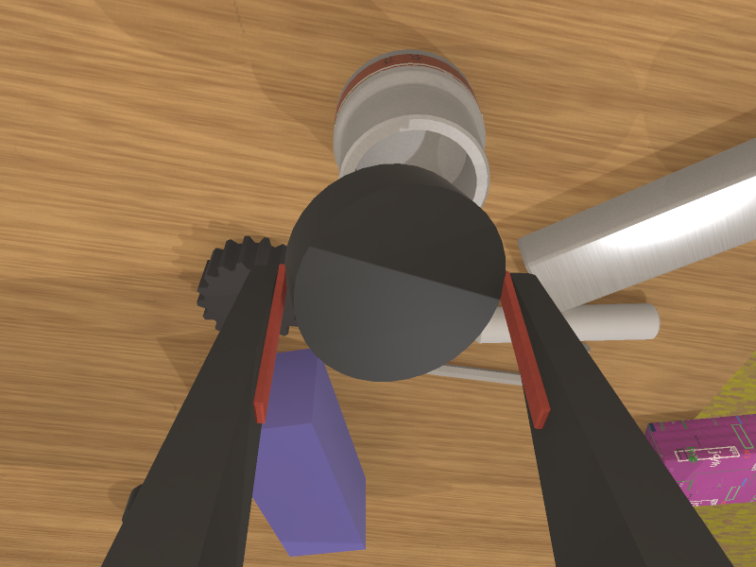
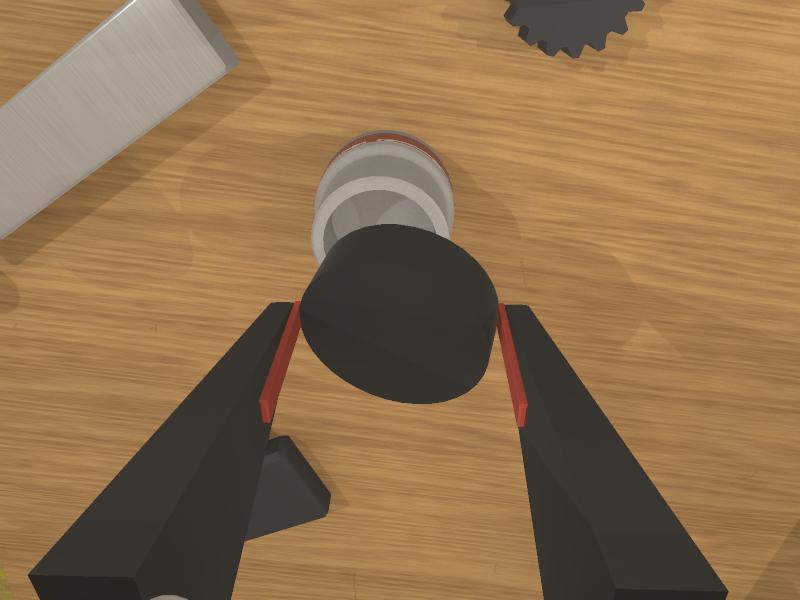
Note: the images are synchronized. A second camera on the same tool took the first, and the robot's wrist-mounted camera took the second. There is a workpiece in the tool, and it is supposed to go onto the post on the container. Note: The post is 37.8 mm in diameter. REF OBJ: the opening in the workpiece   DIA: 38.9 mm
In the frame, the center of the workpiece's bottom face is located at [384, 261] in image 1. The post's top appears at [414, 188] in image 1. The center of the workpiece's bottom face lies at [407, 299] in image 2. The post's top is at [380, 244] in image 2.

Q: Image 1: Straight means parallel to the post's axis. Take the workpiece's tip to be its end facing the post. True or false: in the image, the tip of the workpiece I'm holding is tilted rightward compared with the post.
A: False
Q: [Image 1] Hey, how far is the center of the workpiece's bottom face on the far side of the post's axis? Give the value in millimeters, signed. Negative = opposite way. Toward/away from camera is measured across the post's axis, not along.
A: -1.0
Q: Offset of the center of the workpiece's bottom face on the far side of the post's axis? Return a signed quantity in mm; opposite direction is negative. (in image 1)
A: -1.0
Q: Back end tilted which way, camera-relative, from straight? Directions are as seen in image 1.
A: Toward the camera.
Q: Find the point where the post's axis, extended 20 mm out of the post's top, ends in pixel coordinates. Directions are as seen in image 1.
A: [419, 234]
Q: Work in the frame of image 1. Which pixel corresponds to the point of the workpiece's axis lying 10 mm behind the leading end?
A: [399, 283]
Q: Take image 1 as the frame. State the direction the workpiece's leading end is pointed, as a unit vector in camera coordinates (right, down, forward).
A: [-0.27, -0.45, 0.85]
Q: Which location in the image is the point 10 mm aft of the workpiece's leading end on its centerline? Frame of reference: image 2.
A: [395, 329]
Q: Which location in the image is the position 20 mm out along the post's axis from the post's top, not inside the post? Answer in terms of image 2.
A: [375, 279]
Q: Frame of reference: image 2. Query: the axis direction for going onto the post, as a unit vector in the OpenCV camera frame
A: [0.03, -0.50, 0.86]
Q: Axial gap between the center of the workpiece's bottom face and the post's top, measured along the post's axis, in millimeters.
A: 29.9 mm
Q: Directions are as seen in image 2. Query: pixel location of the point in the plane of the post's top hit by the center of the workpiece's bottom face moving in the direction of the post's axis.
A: [409, 244]
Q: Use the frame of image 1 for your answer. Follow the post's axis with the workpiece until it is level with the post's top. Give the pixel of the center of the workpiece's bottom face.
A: [382, 187]
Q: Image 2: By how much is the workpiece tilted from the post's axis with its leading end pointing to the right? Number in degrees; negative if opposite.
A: 12.8
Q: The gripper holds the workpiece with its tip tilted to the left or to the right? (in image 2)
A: The tip is tilted to the right.
